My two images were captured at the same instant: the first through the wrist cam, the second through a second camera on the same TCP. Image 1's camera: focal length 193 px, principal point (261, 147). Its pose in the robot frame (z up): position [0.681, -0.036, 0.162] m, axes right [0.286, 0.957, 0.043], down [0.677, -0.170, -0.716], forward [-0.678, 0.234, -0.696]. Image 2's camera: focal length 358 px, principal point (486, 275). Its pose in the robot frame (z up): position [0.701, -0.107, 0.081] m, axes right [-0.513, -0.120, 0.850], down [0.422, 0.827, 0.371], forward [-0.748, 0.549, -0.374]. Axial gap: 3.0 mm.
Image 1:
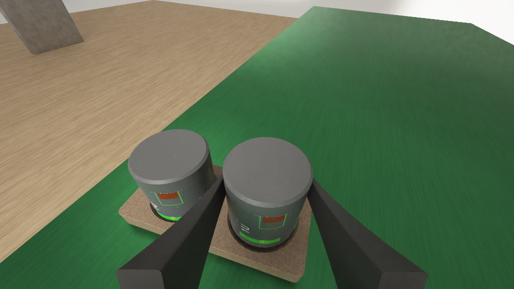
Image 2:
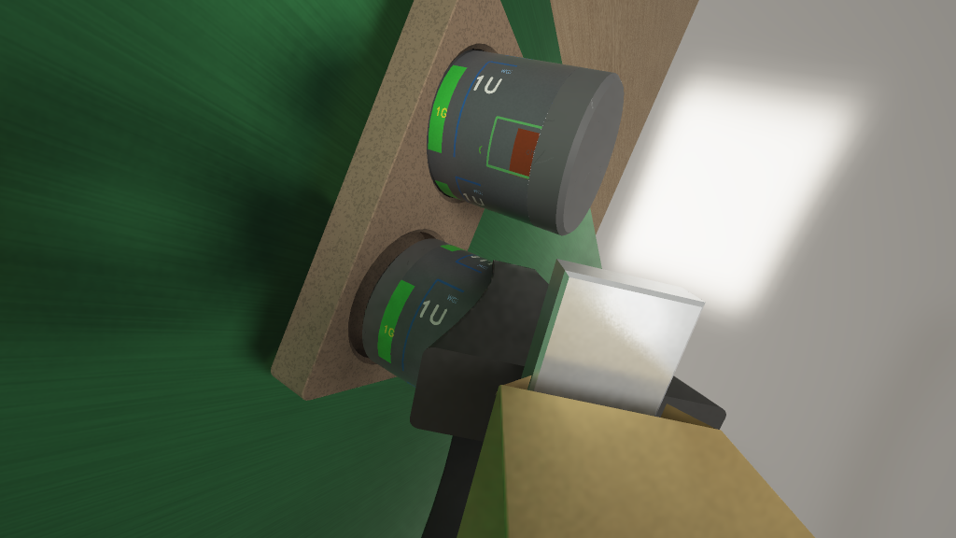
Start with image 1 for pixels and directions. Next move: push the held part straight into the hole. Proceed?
Yes. It's lined up and straight, so guide it straight in.
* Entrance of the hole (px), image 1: (263, 214)
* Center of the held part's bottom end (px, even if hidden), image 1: (263, 212)
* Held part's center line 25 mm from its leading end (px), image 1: (264, 198)
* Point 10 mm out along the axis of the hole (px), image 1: (263, 208)
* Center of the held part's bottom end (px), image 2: (411, 300)
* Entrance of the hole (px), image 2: (406, 298)
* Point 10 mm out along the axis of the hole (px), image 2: (423, 306)
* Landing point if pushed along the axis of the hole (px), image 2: (405, 298)
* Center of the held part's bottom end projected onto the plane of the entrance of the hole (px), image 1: (263, 214)
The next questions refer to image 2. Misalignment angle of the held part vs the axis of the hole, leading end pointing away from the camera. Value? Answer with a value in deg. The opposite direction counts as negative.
0
